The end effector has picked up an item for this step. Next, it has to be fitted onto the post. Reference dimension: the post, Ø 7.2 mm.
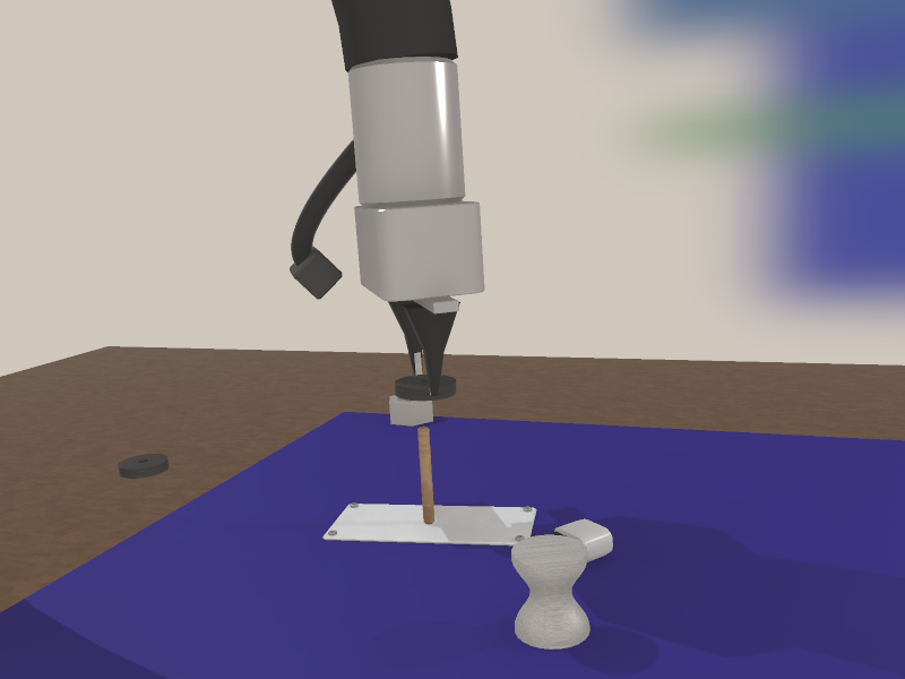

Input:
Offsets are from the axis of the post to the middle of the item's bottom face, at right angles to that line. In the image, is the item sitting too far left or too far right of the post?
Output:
Right
